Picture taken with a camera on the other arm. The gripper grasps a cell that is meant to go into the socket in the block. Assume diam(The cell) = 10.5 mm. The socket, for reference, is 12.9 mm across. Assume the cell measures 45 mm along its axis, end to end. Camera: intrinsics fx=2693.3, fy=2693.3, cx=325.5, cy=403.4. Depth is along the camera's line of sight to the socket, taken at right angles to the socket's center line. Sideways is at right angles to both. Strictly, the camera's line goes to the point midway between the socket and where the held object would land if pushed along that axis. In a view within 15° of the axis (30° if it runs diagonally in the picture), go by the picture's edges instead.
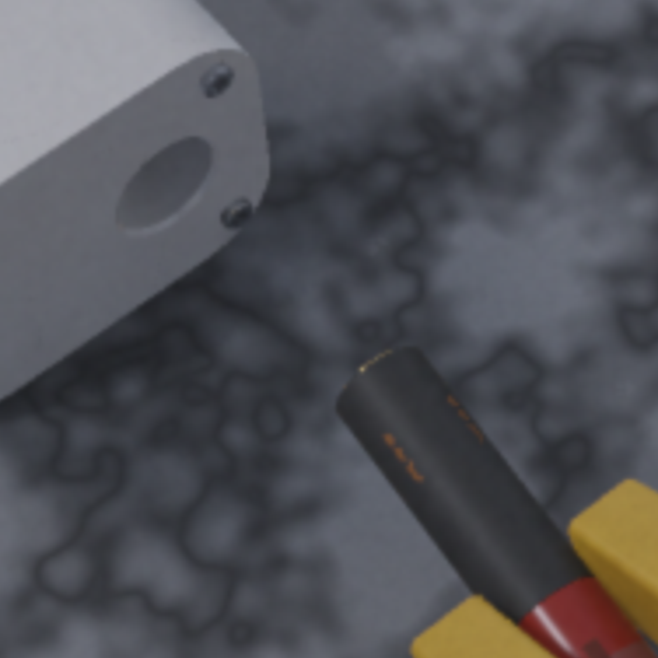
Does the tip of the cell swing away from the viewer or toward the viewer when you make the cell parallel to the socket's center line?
away
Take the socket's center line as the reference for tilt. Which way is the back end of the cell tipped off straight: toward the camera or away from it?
The back end is tipped away from the camera.
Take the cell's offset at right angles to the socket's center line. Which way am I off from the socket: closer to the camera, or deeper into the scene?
Closer to the camera.
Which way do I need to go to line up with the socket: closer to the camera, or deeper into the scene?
Deeper into the scene.
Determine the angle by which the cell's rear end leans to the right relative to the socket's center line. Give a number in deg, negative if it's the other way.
-6
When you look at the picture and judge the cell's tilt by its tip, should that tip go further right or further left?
The tip should go further left.
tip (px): (376, 378)
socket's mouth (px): (168, 186)
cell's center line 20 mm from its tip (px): (493, 532)
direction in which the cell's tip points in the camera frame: [-0.56, -0.75, 0.35]
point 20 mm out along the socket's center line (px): (281, 308)
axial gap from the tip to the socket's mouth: 36.5 mm
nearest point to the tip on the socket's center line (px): (380, 414)
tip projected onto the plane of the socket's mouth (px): (159, 147)
